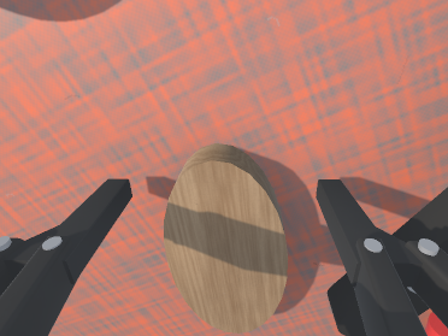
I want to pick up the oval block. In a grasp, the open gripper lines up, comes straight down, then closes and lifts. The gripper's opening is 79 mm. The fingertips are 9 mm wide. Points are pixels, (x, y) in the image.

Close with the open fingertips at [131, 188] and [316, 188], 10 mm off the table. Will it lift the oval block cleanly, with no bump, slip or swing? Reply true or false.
true
